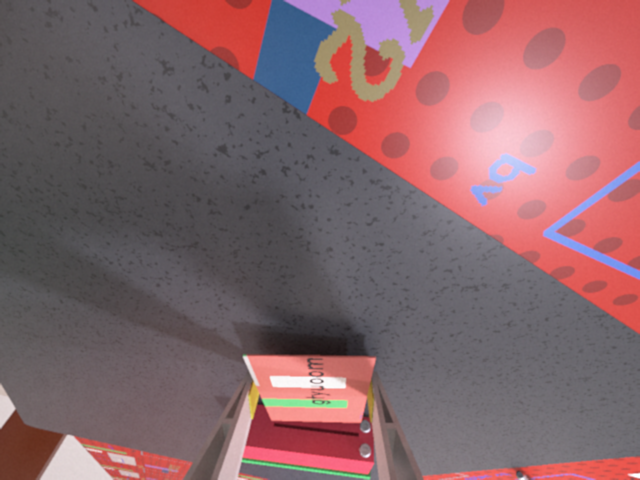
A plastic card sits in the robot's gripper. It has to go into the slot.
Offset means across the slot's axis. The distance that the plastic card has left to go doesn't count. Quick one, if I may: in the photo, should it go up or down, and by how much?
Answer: Down, 1 mm

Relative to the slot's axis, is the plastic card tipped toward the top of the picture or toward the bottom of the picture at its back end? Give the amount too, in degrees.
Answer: Up, 1 degree

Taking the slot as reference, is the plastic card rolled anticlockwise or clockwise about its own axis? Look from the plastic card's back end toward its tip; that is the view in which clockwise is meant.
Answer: Anticlockwise
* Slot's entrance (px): (315, 429)
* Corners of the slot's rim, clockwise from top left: (274, 422), (358, 432), (358, 436), (273, 426)
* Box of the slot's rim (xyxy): [273, 422, 358, 436]
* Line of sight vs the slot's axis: 14 degrees
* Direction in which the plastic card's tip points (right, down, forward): [0.03, 0.72, 0.69]
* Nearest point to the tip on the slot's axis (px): (314, 422)
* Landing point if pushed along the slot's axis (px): (316, 427)
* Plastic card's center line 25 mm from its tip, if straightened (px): (314, 407)
